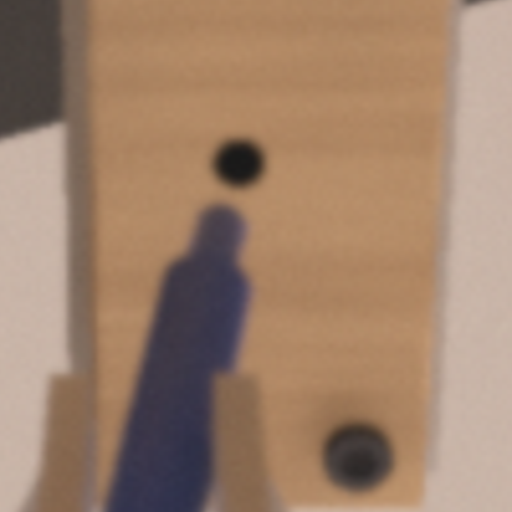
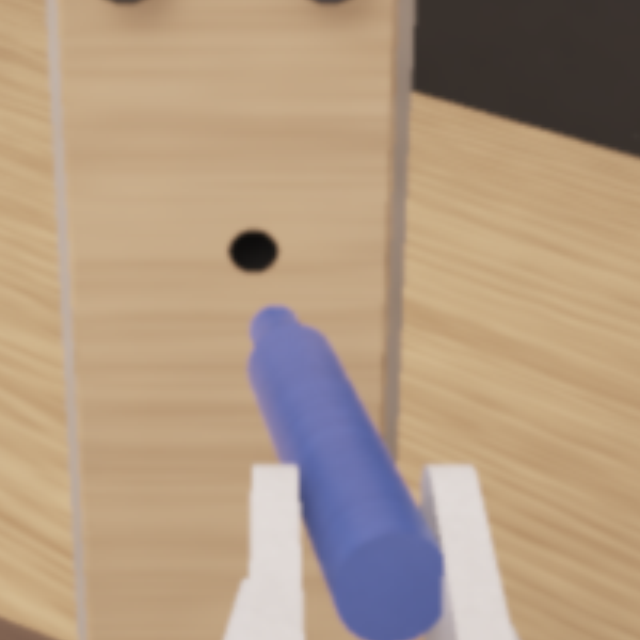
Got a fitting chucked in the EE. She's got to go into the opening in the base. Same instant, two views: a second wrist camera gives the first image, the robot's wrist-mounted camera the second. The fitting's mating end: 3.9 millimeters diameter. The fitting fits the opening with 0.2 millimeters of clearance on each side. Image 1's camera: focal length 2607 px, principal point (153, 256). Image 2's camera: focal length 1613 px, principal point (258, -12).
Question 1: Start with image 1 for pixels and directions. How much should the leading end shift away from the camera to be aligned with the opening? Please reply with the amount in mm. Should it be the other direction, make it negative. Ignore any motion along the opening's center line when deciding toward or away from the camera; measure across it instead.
0.4
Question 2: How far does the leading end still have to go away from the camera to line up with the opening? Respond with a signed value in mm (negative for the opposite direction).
0.4
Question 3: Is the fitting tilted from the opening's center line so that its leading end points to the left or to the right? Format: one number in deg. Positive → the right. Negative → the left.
10
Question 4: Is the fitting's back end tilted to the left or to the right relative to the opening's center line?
left
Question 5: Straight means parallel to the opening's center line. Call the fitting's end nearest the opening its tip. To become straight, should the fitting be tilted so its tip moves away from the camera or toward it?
It should be tilted so its tip moves away from the camera.
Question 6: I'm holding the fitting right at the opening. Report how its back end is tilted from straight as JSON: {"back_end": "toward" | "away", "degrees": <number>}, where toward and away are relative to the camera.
{"back_end": "away", "degrees": 11}
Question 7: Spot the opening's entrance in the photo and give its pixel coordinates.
(239, 163)
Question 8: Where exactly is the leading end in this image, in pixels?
(222, 220)
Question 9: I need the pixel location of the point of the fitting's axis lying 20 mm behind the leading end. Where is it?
(180, 399)
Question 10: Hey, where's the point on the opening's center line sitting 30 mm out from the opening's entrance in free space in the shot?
(252, 349)
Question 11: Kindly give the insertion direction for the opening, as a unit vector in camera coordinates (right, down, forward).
[0.00, -0.43, 0.90]
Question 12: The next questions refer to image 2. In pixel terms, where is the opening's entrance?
(253, 251)
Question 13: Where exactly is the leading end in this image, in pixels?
(273, 325)
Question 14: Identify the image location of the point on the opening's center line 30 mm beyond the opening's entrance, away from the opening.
(252, 486)
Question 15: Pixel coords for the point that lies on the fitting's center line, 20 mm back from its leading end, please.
(325, 439)
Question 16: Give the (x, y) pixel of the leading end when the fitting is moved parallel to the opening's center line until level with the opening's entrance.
(272, 254)
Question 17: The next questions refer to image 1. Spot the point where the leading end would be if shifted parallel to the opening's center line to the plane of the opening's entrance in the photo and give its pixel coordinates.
(219, 160)
